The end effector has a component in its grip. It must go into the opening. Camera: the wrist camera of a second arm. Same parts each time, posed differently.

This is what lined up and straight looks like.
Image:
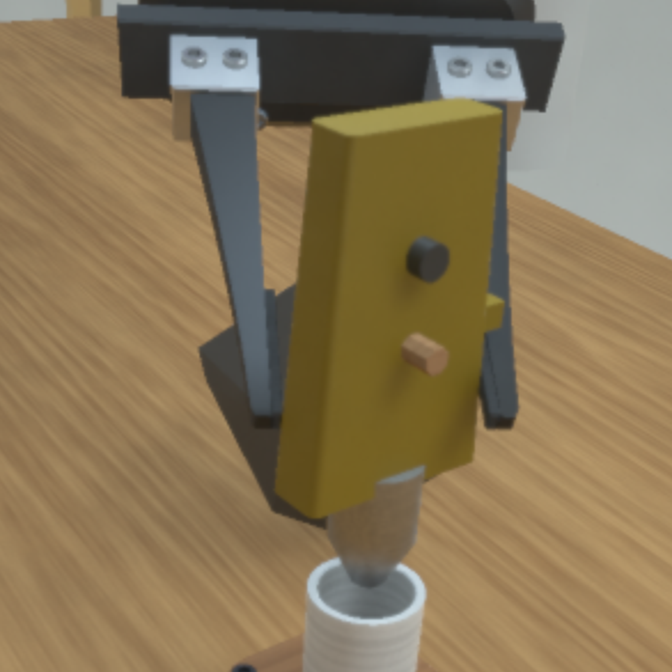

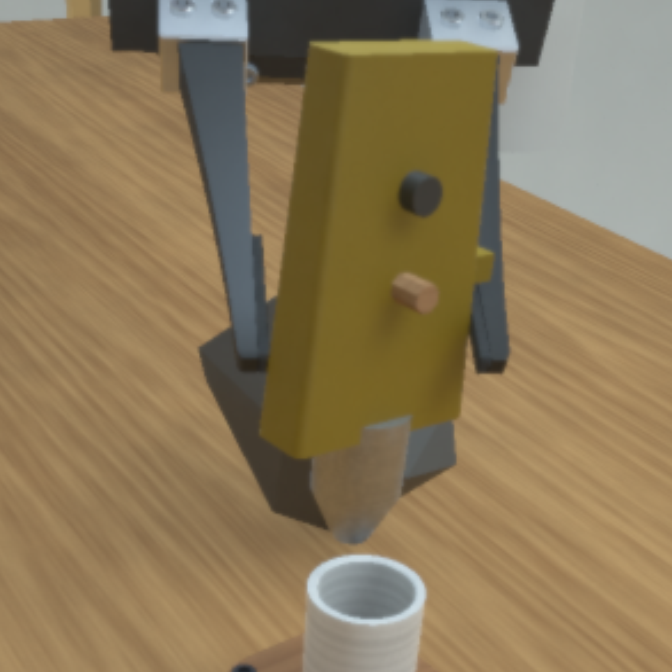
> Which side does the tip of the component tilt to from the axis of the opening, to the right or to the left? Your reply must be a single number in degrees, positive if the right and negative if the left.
-2
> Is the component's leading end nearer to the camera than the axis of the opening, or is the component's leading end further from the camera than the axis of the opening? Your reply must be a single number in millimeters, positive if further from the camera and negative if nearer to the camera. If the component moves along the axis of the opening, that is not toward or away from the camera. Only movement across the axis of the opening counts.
2
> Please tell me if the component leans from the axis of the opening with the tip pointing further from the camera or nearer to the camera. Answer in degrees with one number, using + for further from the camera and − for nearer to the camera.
-4

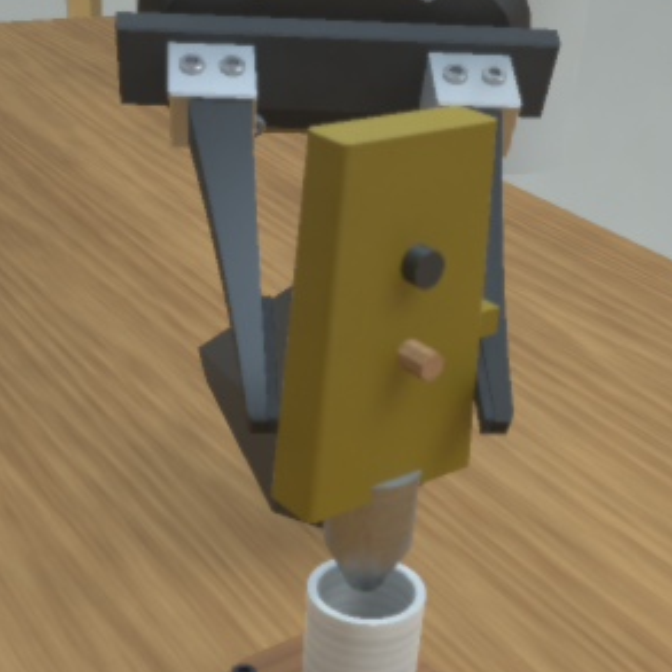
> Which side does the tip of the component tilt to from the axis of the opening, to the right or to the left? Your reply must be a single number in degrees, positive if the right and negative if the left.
0
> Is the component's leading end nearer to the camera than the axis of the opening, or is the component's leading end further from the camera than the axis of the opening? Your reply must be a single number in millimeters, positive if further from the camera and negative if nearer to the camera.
1
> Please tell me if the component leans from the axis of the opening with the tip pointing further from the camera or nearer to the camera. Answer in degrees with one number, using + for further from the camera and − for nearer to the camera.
0

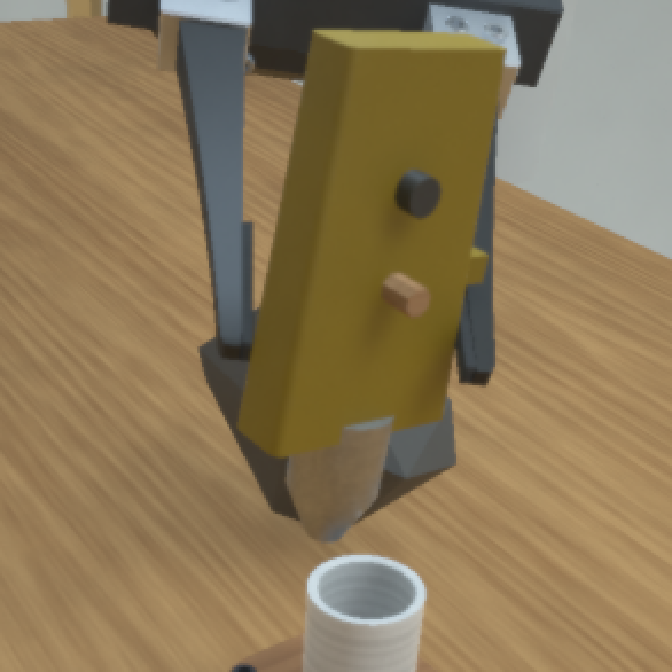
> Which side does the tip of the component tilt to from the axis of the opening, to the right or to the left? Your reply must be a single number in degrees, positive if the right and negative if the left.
-6
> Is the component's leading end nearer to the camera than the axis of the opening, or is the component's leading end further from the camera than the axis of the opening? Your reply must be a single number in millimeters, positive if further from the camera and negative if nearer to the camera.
-2
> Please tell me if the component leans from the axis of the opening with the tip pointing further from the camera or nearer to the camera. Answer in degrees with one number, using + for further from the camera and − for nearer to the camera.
-1

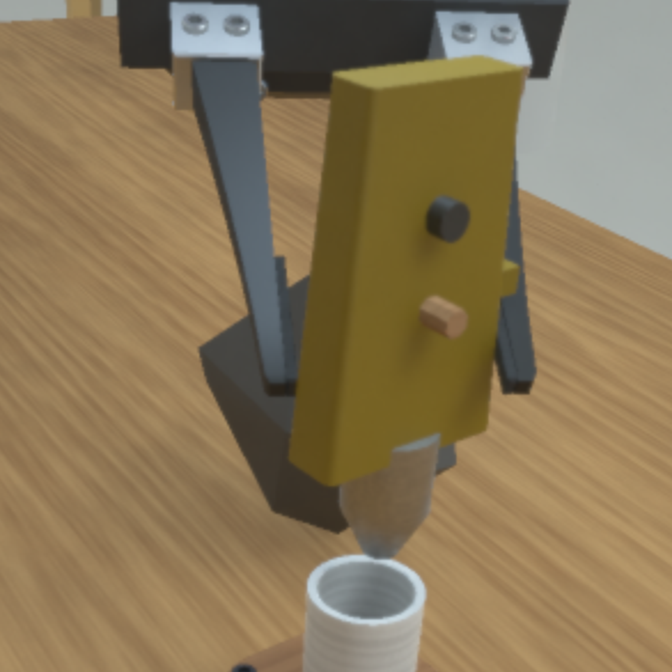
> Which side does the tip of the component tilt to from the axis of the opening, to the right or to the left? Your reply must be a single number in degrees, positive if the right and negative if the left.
0
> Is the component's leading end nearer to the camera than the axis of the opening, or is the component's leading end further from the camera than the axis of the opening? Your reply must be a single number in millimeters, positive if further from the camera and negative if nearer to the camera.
1
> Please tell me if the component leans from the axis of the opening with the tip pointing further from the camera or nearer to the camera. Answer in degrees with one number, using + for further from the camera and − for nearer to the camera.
0

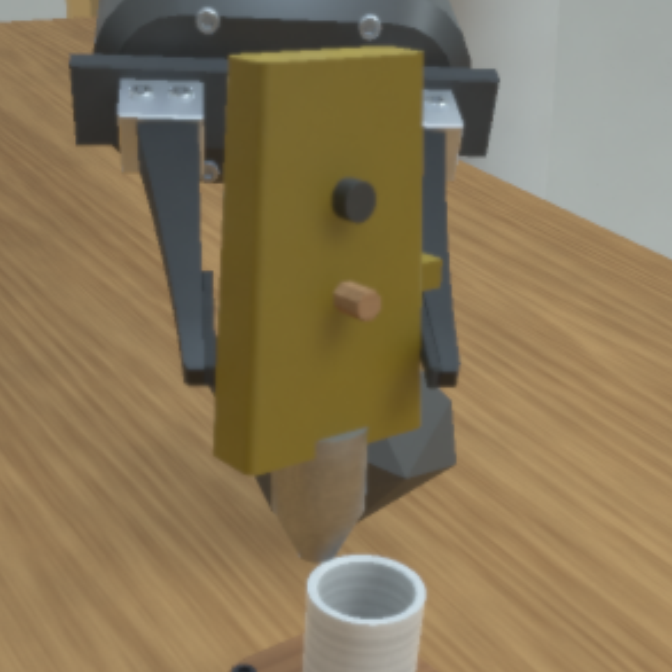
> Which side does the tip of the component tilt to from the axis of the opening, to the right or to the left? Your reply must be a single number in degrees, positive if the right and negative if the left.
2
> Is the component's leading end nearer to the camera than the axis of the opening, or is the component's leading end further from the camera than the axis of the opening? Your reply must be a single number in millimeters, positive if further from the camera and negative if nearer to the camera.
-4
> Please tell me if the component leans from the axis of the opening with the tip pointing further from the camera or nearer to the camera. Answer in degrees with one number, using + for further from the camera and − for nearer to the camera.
-6

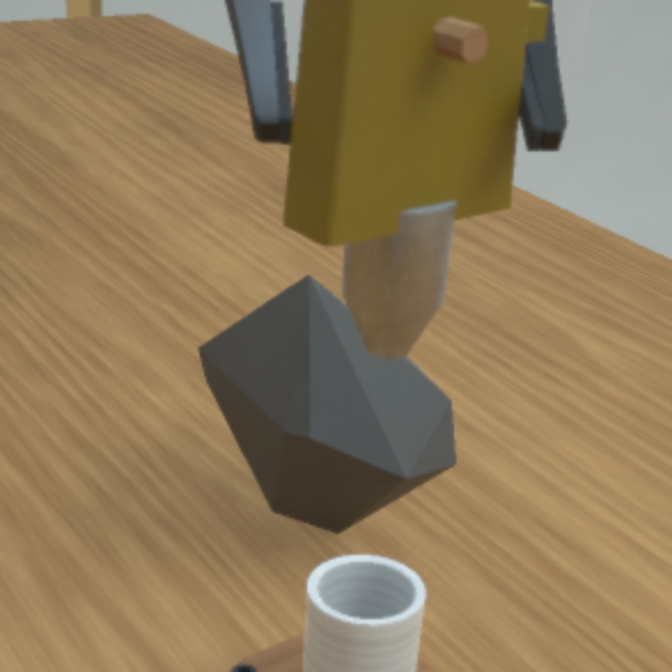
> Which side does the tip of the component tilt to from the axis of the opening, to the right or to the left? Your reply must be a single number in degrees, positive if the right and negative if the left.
0
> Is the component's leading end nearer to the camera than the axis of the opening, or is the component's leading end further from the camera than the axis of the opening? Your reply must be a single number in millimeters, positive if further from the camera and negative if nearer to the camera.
0
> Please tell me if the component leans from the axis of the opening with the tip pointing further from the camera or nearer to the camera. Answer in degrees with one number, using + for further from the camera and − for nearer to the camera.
0

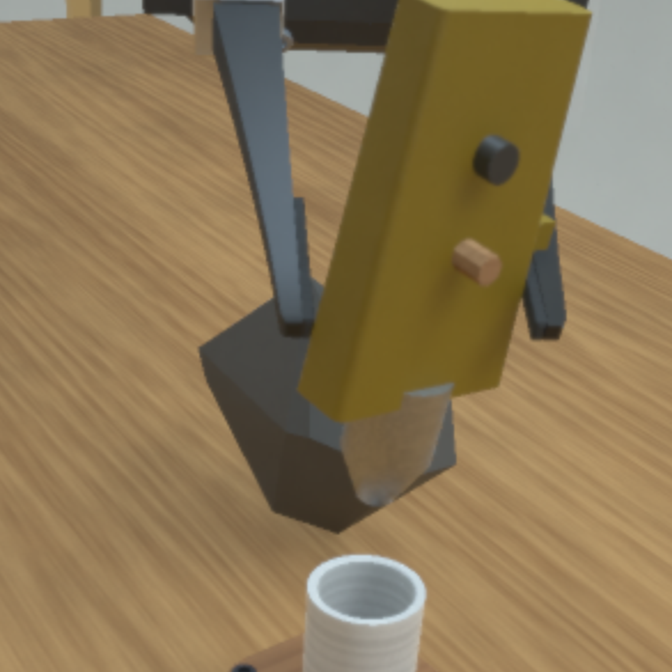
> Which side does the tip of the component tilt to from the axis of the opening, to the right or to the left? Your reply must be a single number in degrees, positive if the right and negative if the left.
-8
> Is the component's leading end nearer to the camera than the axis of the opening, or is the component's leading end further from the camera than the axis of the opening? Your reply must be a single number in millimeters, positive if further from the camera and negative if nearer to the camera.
2
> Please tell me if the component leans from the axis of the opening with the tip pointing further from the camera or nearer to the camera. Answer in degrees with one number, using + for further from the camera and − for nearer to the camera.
2
